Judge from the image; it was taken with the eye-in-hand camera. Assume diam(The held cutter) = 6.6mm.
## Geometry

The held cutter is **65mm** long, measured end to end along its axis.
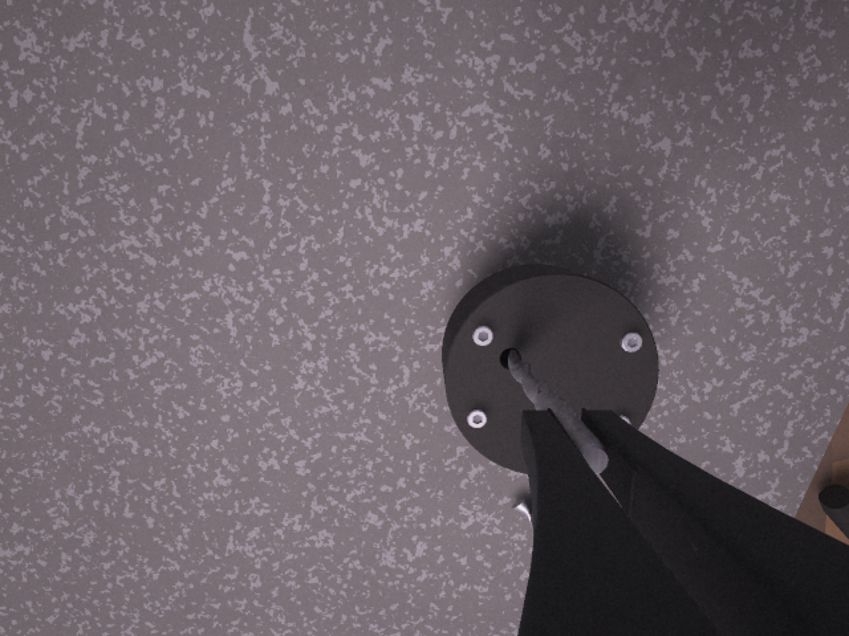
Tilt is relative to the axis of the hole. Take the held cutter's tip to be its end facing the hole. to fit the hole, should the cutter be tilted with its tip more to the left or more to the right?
right
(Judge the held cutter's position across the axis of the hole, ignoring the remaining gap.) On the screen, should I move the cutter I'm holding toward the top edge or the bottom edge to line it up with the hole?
bottom
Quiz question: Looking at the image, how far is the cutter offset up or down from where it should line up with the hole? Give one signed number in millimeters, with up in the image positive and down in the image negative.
+1 mm
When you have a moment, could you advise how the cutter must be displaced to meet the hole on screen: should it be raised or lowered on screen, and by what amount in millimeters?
Lowered, 1 mm
